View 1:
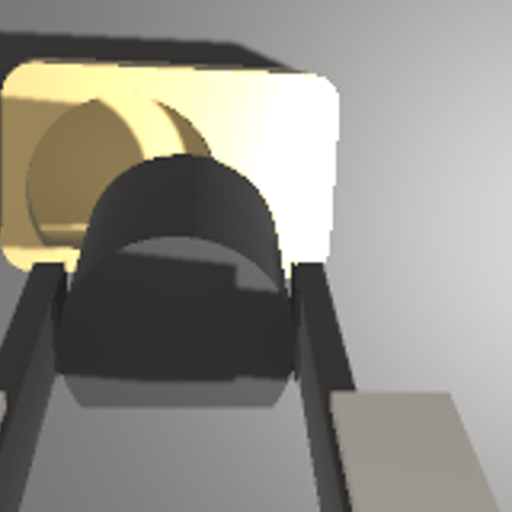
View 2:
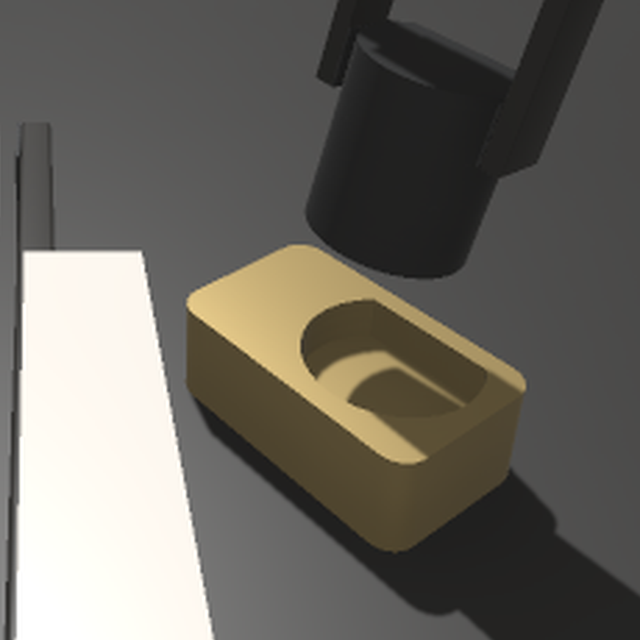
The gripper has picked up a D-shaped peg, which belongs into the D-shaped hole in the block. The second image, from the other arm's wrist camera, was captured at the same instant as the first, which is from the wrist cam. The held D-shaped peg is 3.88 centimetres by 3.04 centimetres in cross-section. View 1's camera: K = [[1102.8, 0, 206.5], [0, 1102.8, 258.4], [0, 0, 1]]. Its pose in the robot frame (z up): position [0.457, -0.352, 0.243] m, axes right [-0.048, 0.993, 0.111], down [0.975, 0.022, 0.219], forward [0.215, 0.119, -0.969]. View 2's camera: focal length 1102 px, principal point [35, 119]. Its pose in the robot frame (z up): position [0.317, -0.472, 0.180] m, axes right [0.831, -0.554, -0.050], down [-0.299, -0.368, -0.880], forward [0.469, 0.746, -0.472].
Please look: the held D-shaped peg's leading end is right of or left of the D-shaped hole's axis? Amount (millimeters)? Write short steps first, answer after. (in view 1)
Leading end at [182, 246], D-shaped hole at [123, 191]
Gap along the axis ≈ 27.6 mm
Pushed straight in, it lands at [171, 220]
Its miss has a component of 47.4 px right
Scale that way ≈ 4.46 px/mm
Offset = 47.4 / 4.46 = 10.6 mm
Answer: Right, 10.6 mm
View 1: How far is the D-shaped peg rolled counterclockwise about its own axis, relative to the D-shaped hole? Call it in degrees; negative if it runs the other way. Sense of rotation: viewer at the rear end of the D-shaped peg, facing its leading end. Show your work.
Across its leading end, its midline runs from [86, 246] to [277, 246]
Matched to the D-shaped hole, that would run from [86, 241] to [277, 251]
So it's rolled about 3° counterclockwise
Answer: 3
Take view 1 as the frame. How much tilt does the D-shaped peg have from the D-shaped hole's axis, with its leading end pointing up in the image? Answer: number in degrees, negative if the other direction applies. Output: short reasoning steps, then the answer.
Leading end at [182, 246]
30 mm back along its center line: [178, 307]
If it were straight, that would be at [197, 281]
The difference has a component of 25.7 px down in the image
At about 5.52 px/mm, that's 25.7 / 5.52 = 4.7 mm
Its rear end leans asin(4.7 / 30) = 9° that way, so its leading end points up in the image
Answer: 9
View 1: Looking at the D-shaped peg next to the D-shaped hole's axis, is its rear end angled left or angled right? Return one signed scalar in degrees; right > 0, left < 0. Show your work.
Leading end at [182, 246]
30 mm back along its center line: [178, 307]
If it were straight, that would be at [197, 281]
The difference has a component of 18.7 px left
At about 5.68 px/mm, that's 18.7 / 5.68 = 3.3 mm
Its rear end leans asin(3.3 / 30) = 6° that way, so its leading end points right
Answer: -6
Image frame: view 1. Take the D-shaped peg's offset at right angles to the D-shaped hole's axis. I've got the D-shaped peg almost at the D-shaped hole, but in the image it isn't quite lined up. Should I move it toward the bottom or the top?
top
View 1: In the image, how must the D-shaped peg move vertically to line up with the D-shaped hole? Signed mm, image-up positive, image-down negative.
+6.8 mm
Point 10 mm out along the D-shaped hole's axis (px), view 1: [125, 199]
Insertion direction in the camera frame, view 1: [-0.11, -0.22, 0.97]
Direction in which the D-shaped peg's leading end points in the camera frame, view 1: [0.00, -0.37, 0.93]
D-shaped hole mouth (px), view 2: [391, 354]
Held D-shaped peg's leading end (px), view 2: [385, 230]
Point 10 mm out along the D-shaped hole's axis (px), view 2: [396, 321]
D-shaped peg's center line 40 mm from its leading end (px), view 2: [436, 82]
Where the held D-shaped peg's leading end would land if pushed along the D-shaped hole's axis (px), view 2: [374, 321]
